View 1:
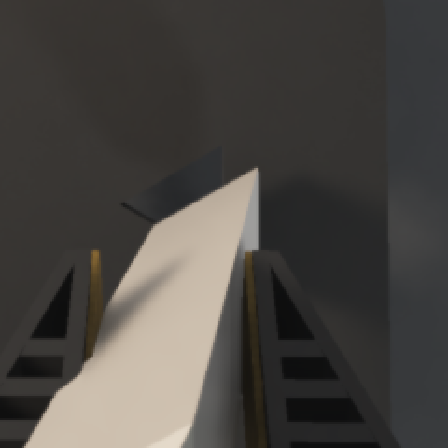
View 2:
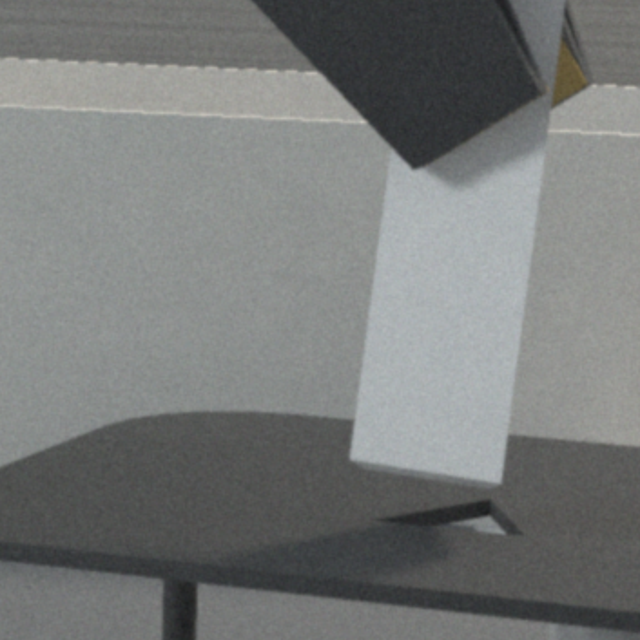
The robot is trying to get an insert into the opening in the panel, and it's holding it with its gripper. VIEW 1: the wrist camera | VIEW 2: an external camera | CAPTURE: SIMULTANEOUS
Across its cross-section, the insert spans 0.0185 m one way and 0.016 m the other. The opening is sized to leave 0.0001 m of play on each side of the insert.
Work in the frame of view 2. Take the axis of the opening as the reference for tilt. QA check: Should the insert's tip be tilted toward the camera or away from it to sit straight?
The tip should be tilted 6° away from the camera.

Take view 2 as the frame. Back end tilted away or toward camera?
away

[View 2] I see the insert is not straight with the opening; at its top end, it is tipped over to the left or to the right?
It is tipped to the right.

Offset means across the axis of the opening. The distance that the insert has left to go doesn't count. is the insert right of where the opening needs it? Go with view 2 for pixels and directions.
no

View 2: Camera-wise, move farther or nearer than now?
Farther
